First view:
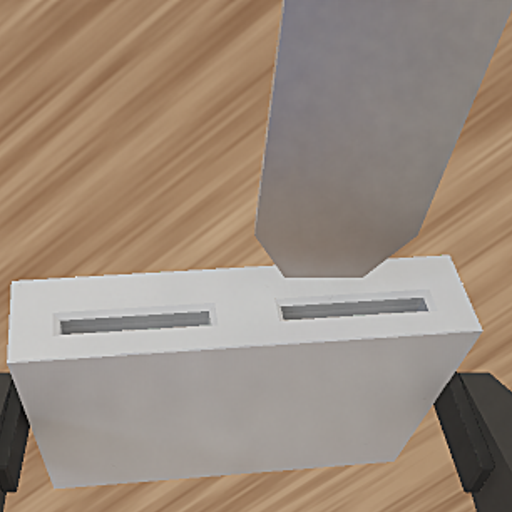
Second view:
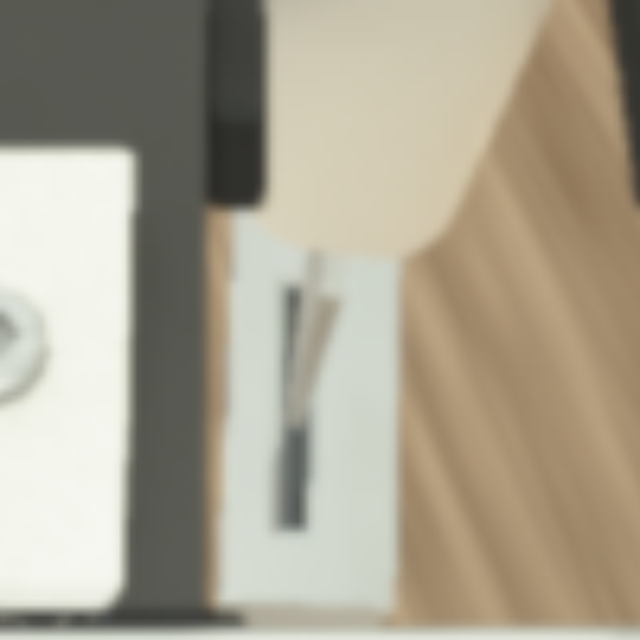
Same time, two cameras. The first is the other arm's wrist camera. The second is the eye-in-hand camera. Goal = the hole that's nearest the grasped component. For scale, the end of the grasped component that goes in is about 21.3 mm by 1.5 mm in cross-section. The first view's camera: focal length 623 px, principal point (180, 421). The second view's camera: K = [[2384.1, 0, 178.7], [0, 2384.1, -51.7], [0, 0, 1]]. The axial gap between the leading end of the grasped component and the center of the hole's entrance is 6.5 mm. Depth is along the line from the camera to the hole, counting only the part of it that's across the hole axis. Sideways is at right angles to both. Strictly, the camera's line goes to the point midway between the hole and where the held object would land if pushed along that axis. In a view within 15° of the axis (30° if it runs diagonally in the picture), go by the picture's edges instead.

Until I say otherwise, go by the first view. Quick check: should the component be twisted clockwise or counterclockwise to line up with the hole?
counterclockwise

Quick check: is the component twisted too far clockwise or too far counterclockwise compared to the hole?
clockwise

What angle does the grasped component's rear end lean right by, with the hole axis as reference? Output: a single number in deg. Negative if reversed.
-1

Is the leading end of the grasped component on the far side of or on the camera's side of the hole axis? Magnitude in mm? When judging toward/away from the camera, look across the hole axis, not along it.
Camera's side, 2.7 mm

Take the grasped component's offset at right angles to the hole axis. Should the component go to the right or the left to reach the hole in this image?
The right

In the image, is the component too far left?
Yes

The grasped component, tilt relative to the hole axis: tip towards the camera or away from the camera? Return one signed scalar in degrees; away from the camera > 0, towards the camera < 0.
0
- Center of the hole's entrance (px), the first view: (356, 304)
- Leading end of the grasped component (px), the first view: (323, 275)
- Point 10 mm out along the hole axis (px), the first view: (374, 256)
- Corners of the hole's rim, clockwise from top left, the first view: (281, 302), (425, 293), (430, 307), (284, 316)
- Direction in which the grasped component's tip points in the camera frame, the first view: [0.00, 0.52, 0.85]
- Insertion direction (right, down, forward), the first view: [-0.02, 0.51, 0.86]
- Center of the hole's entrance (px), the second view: (296, 404)
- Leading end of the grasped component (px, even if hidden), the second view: (304, 322)
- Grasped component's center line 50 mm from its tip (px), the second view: (339, 184)
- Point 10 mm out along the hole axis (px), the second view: (300, 387)
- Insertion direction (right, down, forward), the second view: [0.01, 0.32, 0.95]
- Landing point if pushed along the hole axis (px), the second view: (301, 334)
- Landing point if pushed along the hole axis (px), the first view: (314, 306)

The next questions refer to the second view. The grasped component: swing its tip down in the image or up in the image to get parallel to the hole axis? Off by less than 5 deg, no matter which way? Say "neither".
neither
